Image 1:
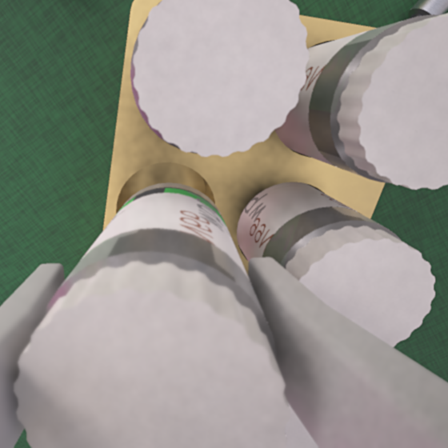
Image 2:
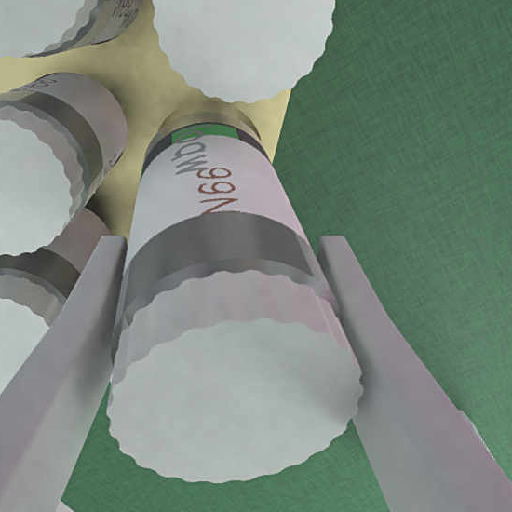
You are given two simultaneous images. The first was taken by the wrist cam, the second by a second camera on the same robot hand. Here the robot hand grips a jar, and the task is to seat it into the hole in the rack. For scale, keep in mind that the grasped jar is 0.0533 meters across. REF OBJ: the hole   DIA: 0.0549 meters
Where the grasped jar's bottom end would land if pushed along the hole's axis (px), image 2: (207, 147)
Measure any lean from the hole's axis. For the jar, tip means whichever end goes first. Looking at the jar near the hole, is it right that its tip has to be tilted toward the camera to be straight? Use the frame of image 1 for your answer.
Yes
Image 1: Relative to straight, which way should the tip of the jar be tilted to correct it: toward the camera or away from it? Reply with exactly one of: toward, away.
toward
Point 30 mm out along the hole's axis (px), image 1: (168, 232)
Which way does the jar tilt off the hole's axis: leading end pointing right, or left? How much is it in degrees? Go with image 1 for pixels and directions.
Right, 5°
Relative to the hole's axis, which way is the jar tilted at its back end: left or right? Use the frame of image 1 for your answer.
Left
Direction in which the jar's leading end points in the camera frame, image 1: [0.13, -0.25, 0.96]
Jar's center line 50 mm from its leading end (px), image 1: (162, 283)
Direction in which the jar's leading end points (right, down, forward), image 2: [-0.10, -0.43, 0.90]
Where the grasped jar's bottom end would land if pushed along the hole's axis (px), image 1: (166, 217)
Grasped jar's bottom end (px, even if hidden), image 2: (205, 168)
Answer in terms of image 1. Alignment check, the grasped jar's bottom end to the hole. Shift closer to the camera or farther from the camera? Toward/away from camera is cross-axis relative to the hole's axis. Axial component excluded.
Closer
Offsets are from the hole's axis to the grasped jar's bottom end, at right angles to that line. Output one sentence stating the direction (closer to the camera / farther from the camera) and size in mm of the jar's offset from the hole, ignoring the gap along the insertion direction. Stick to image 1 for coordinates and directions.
The jar is 3 mm farther from the camera.
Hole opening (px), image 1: (165, 211)
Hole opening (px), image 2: (208, 153)
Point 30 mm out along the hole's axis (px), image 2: (205, 177)
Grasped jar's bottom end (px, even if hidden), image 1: (169, 237)
